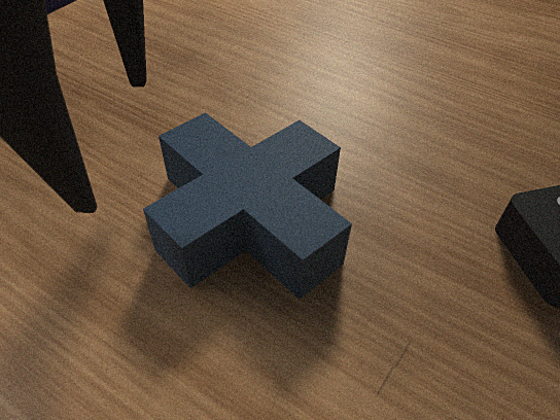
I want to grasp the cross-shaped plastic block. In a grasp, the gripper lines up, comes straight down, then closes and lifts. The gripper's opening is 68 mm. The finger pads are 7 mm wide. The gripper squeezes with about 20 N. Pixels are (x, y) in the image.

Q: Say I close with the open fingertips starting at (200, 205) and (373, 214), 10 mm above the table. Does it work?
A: No
